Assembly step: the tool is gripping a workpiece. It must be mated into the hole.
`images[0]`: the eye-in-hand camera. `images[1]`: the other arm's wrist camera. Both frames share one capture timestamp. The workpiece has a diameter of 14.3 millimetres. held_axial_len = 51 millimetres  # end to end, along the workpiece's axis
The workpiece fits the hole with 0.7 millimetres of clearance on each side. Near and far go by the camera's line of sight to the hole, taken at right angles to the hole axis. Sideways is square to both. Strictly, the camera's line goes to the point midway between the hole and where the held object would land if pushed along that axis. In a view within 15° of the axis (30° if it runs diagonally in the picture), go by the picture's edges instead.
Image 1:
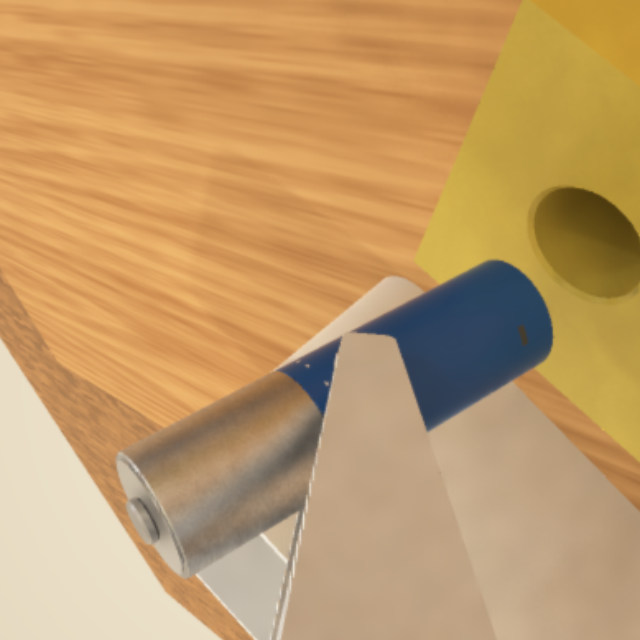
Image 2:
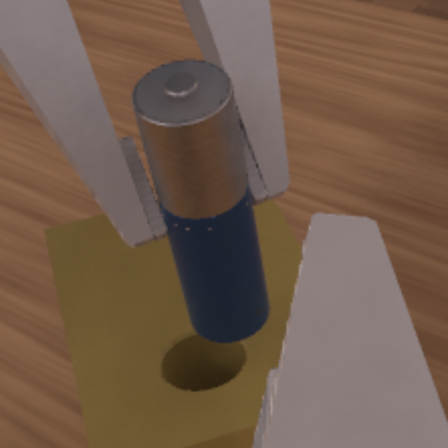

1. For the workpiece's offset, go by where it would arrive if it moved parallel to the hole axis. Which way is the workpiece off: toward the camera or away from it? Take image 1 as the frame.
Away from the camera, 6.4 mm.

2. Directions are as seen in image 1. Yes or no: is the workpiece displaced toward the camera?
No

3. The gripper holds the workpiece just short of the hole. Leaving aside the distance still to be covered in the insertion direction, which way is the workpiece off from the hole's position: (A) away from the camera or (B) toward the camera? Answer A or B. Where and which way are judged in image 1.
A

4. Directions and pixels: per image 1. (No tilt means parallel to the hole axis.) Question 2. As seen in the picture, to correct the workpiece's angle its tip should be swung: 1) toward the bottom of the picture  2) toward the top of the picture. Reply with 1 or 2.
2
